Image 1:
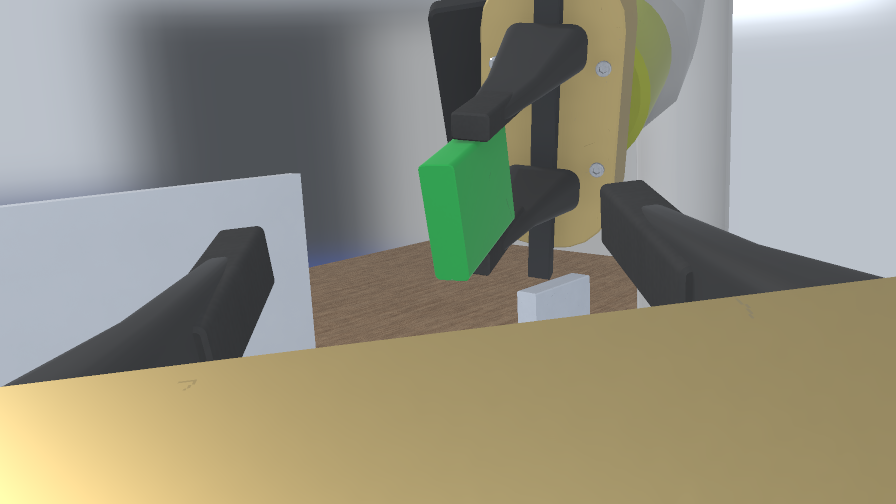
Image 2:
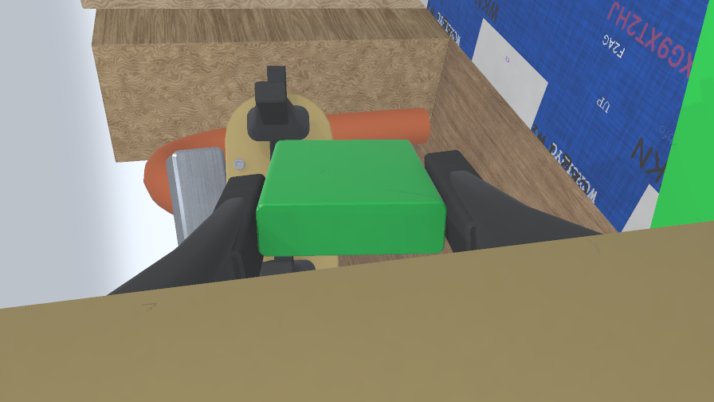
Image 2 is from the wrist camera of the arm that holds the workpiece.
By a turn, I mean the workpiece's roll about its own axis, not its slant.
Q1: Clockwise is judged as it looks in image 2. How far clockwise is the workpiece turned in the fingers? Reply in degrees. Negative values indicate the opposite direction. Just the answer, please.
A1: 6.7

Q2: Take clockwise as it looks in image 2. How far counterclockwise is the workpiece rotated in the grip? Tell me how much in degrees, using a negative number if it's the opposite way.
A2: -6.7

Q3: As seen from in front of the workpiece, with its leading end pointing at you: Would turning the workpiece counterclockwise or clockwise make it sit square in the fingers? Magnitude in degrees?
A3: clockwise, 6.7°
